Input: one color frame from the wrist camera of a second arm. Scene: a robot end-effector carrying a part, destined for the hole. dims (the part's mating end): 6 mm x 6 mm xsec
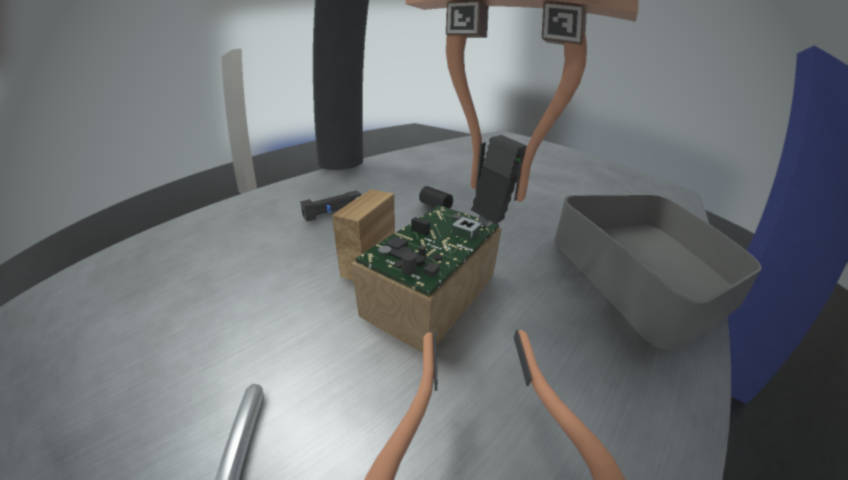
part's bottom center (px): (484, 222)
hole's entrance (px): (467, 223)
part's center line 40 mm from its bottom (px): (506, 152)
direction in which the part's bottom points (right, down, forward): [-0.16, 0.80, 0.58]
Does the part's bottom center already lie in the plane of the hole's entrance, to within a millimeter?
no
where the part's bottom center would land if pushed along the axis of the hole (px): (482, 239)
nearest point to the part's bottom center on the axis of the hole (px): (468, 208)
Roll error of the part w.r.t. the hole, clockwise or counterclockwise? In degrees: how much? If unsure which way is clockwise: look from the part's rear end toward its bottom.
Unclear from this view: probably between 27° clockwise and 15° counterclockwise. A closer look or another angle would help.
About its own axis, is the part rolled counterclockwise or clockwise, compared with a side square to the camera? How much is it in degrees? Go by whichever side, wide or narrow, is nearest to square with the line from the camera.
Hard to tell from this view: probably between 46° clockwise and 5° clockwise. I'd look again from closer, or from another side.
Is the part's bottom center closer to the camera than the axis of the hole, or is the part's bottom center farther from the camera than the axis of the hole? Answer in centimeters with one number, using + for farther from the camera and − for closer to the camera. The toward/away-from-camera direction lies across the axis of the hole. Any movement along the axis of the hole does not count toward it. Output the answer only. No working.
-1.7
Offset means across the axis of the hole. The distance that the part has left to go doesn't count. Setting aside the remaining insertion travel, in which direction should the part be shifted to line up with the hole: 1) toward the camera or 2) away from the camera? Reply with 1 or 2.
2
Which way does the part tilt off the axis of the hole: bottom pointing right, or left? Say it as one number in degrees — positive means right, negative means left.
-8
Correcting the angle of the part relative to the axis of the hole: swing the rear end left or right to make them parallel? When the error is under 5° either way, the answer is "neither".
left
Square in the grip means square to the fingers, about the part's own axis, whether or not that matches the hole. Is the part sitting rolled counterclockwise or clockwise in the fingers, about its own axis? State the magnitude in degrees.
Can't tell exactly from this view: probably between 38° clockwise and 3° counterclockwise. A closer look or another angle would help.
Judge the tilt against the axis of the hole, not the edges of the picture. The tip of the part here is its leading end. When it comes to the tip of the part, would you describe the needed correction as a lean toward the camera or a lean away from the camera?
Toward
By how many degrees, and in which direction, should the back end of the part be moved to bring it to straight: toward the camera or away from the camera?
4°, away from the camera
